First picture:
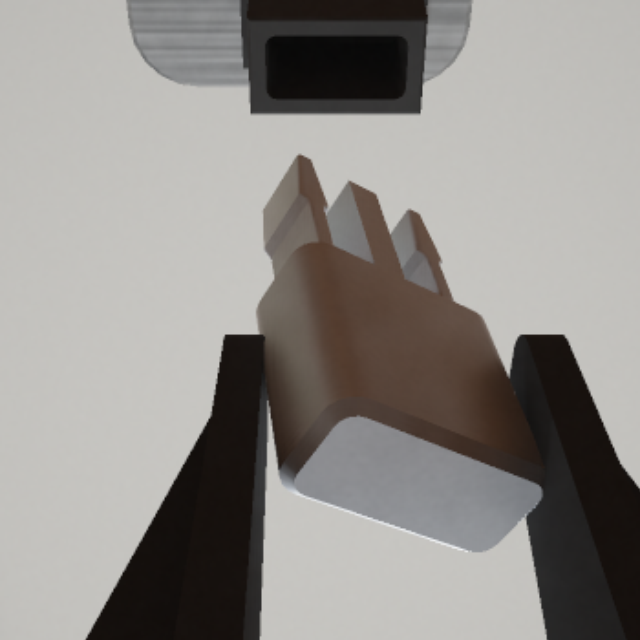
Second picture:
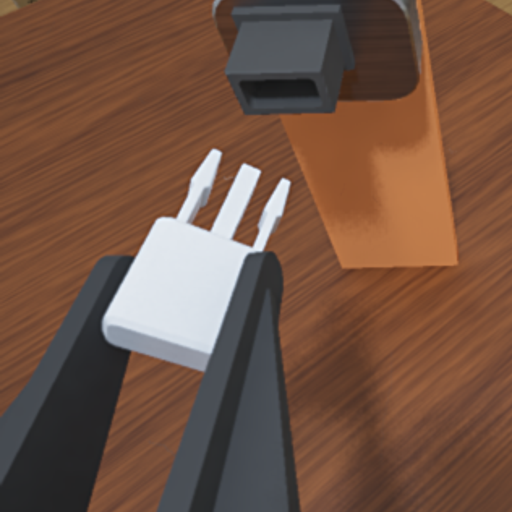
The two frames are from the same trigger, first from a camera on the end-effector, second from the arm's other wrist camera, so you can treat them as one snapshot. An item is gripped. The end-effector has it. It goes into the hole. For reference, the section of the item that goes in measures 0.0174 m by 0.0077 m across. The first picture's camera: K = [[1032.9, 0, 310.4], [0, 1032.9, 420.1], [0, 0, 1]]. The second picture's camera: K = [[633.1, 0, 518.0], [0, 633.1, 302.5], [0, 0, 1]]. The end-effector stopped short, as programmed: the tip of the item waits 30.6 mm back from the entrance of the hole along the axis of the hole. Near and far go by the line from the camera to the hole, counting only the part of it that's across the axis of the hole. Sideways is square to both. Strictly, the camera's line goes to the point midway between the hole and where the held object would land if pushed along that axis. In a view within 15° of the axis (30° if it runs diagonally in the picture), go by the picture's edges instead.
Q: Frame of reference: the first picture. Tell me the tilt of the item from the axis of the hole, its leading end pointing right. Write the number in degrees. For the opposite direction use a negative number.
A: -7
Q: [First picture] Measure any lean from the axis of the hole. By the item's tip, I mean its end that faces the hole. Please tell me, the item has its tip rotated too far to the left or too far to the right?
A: Too far to the left.
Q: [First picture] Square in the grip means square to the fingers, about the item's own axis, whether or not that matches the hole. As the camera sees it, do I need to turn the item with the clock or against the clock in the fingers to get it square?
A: against
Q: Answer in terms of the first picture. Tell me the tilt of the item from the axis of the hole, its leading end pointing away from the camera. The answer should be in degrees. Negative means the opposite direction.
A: -1
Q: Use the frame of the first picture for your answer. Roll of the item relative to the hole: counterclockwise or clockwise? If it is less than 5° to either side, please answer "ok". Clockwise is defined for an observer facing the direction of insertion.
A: Clockwise
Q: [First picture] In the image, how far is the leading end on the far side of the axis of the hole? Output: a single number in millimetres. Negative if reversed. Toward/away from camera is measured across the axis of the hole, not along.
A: 3.3
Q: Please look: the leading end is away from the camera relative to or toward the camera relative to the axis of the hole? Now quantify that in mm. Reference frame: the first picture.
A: 3.3 mm away
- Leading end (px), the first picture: [342, 213]
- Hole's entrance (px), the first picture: [336, 68]
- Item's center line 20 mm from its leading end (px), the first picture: [373, 323]
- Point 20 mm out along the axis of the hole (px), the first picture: [339, 140]
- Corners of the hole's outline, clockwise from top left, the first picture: [264, 35], [409, 35], [405, 99], [266, 99]
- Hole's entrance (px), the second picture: [281, 94]
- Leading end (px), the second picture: [249, 176]
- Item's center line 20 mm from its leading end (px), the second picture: [214, 252]
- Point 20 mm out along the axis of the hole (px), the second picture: [265, 152]
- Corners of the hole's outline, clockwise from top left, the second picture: [236, 80], [313, 78], [323, 107], [249, 109]
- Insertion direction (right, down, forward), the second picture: [-0.02, -0.84, 0.55]
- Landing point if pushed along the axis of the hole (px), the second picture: [276, 82]
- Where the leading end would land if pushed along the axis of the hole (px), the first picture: [337, 93]
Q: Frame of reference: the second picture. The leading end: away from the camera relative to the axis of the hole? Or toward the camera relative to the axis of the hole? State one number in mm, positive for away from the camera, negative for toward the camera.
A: -2.8
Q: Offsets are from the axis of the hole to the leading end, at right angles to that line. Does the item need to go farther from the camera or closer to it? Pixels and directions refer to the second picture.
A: Farther from the camera, by 2.8 mm.
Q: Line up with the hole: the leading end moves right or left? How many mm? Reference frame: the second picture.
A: 1.7 mm right
